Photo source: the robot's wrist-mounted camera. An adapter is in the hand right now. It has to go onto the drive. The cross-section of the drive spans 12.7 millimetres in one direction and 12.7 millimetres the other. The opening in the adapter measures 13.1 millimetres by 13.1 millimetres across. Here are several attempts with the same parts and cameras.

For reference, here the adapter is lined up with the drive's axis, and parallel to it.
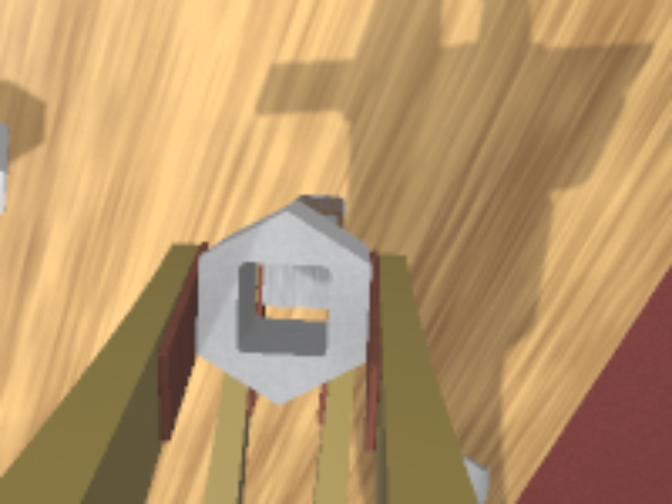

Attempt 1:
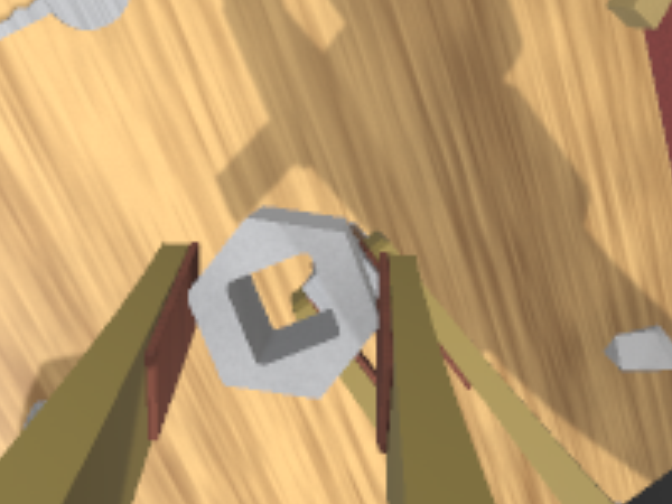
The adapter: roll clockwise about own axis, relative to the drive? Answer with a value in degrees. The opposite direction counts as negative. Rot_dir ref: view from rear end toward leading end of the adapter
+19

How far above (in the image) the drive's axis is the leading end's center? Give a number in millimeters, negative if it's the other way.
+3

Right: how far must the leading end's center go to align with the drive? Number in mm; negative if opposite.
+9

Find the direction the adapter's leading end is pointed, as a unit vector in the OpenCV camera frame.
[0.01, -0.15, 0.99]

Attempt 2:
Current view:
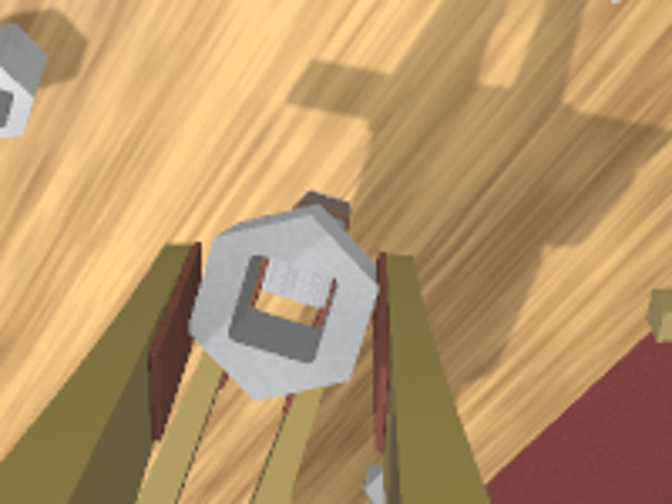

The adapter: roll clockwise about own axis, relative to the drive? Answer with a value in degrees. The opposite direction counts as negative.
0

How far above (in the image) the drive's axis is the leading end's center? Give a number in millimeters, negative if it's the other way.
0

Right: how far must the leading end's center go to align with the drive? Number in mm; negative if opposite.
0

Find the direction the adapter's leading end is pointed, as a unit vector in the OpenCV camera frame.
[0.02, -0.15, 0.99]

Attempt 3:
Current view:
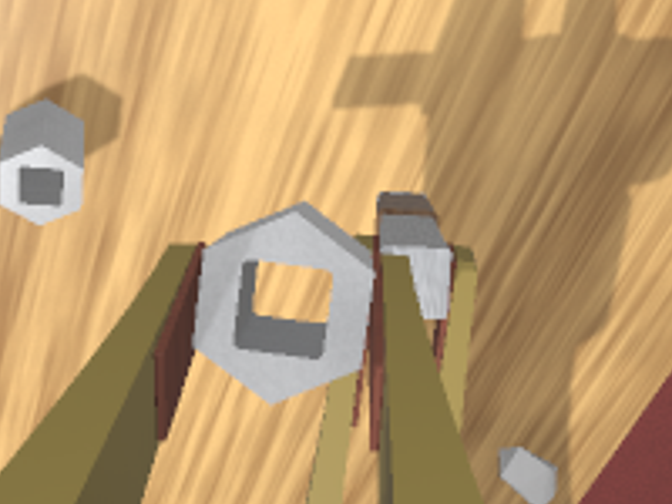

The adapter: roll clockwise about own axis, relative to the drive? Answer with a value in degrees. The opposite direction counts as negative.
+5

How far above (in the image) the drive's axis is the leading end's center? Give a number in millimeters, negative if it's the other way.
+1

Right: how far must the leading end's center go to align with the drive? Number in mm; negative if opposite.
+21

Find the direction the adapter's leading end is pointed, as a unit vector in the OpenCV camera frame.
[0.01, -0.15, 0.99]
